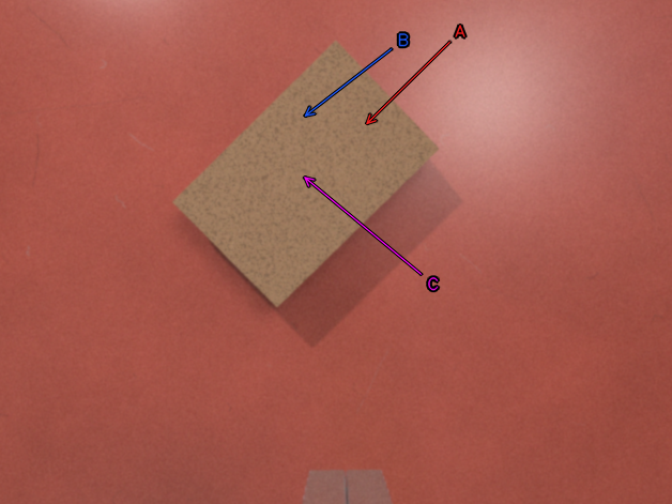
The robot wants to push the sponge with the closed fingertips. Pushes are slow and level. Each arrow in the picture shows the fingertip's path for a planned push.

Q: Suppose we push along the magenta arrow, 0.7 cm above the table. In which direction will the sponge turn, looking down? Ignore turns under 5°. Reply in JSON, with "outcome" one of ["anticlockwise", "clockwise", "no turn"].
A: {"outcome": "no turn"}
